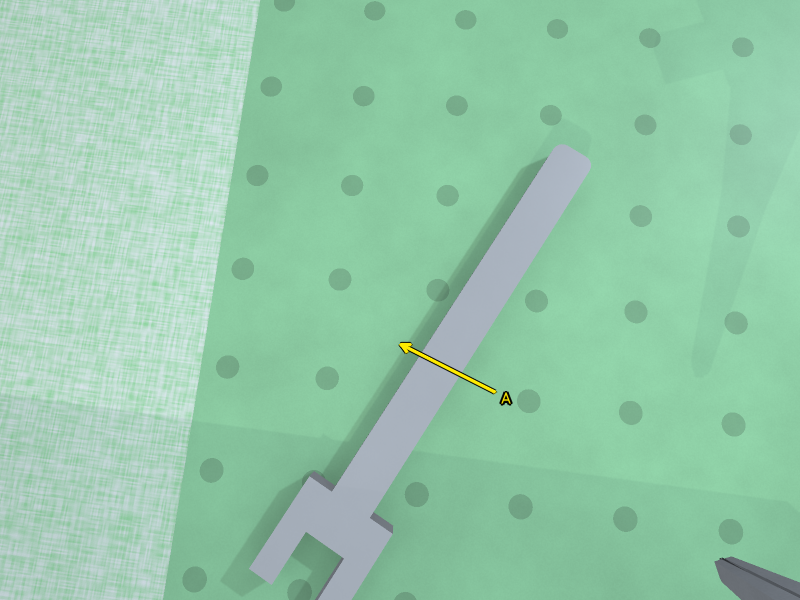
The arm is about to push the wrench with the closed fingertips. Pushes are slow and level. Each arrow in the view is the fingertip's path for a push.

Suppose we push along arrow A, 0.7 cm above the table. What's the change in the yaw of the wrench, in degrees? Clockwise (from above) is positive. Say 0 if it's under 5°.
-17
